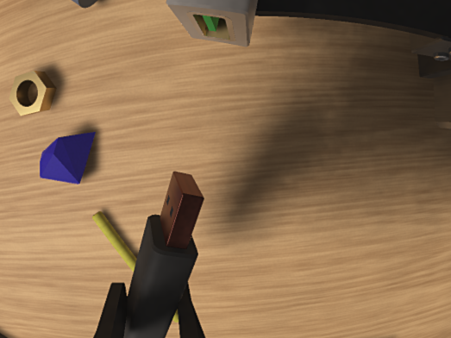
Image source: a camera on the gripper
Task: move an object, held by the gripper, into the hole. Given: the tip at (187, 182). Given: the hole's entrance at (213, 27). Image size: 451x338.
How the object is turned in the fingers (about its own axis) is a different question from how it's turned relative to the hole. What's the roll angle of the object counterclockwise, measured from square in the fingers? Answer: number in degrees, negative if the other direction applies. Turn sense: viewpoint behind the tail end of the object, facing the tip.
-6
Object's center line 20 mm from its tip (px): (163, 261)

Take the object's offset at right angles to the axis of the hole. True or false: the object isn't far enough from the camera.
False

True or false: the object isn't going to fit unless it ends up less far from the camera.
True

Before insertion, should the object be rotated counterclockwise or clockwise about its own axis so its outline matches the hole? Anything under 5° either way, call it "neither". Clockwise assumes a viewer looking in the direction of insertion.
Counterclockwise
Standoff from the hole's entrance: 0.0298 m
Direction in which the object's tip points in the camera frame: [0.27, -0.89, -0.37]

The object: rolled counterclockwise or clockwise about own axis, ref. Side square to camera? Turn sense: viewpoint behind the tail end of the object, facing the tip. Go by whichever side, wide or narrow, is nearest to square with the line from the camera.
Clockwise
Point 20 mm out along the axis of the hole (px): (191, 136)

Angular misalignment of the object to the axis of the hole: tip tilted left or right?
Right

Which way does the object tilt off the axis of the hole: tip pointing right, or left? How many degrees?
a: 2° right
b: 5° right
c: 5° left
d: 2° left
b
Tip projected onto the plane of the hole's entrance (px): (217, 37)
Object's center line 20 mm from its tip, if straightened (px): (169, 268)

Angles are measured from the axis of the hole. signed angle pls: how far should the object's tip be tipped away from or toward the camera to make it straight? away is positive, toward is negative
+6°
